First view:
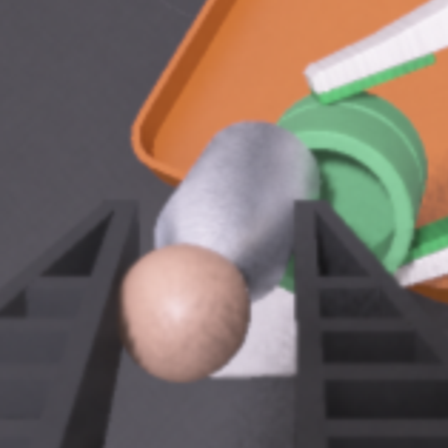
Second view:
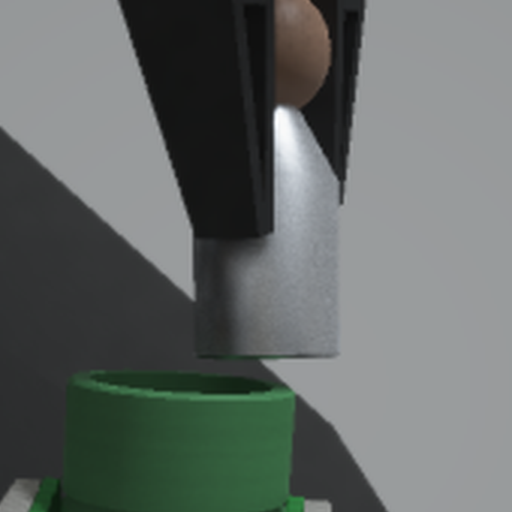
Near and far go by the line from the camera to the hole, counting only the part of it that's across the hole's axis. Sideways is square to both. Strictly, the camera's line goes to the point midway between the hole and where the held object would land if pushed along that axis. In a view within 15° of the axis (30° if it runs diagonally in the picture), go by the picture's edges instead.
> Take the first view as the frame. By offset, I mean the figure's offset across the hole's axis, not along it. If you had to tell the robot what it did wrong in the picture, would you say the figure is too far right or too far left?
I'd say it's too far left.

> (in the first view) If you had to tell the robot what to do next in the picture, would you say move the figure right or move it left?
I'd say move it right.

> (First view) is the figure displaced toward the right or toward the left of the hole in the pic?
toward the left

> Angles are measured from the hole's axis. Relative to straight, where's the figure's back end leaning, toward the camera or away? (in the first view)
It's leaning away from the camera.

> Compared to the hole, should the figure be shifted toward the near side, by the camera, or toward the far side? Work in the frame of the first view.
Toward the far side, 2.7 mm.

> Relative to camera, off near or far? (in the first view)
Near
